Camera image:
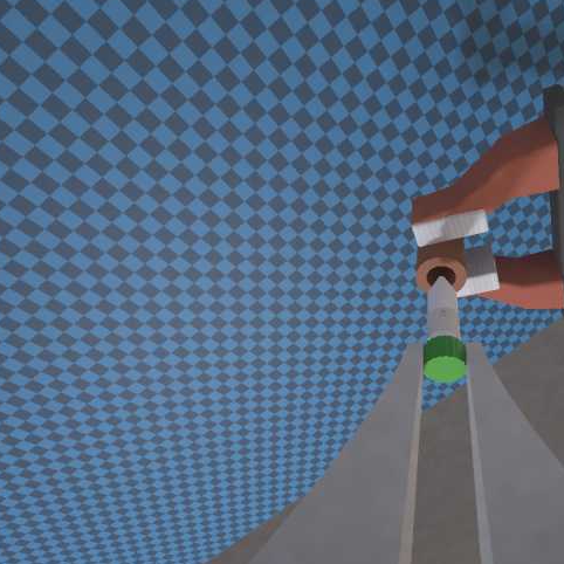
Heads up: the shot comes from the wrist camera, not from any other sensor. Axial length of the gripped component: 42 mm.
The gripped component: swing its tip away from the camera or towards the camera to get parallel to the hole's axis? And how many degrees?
0 degrees

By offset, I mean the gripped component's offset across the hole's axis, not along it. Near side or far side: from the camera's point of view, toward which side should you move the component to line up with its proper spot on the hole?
Far side

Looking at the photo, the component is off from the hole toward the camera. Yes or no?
Yes

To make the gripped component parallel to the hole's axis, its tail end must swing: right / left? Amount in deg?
left, 1 degree

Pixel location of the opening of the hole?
(441, 277)

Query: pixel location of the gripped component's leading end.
(441, 278)

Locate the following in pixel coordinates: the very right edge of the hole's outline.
(456, 277)

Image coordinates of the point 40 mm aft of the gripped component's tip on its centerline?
(444, 365)

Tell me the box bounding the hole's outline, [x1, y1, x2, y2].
[426, 266, 456, 288]

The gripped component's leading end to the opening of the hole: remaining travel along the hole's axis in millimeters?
6.9 mm

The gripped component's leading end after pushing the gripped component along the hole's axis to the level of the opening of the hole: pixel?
(441, 267)
